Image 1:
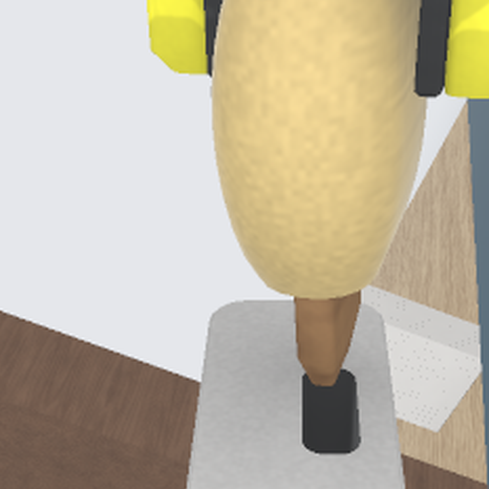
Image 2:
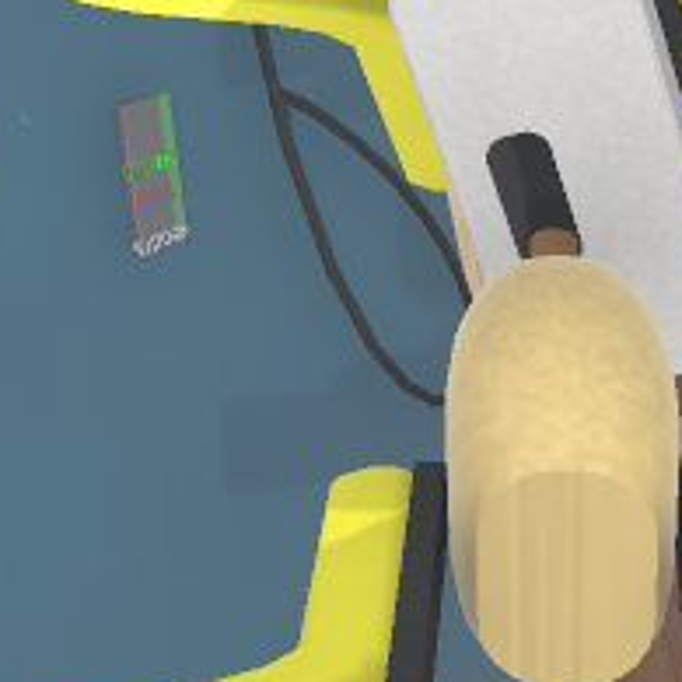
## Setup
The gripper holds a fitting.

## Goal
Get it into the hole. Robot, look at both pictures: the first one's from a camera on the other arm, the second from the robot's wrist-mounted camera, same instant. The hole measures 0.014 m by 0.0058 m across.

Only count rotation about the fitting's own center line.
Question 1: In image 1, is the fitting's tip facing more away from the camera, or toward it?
away

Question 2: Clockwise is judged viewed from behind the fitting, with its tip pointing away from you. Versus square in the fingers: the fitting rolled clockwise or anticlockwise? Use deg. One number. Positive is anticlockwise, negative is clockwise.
0
